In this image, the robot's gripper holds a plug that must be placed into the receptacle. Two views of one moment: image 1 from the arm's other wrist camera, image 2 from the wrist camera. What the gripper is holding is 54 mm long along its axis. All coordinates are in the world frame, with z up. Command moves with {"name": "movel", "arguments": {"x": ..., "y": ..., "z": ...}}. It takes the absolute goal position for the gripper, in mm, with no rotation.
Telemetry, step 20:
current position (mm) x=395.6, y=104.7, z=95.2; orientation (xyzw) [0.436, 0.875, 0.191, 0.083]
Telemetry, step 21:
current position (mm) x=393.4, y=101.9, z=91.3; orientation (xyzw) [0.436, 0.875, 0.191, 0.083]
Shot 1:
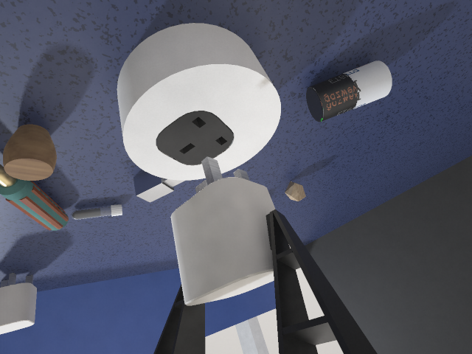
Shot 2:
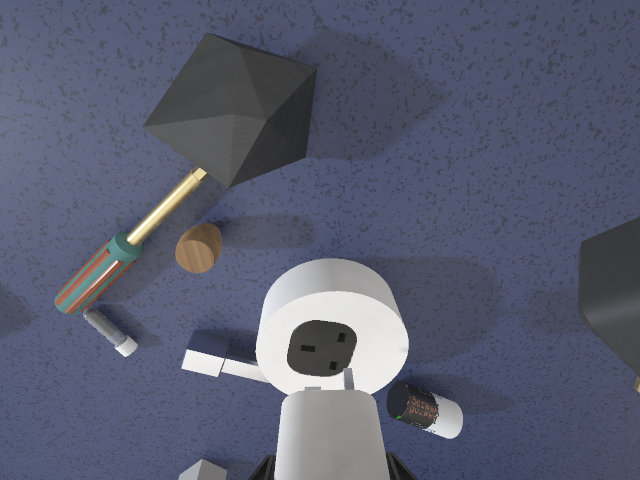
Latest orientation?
[0.436, 0.875, 0.191, 0.083]
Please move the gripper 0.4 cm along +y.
{"name": "movel", "arguments": {"x": 393.4, "y": 105.9, "z": 91.3}}
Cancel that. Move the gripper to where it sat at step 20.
{"name": "movel", "arguments": {"x": 395.6, "y": 104.7, "z": 95.2}}
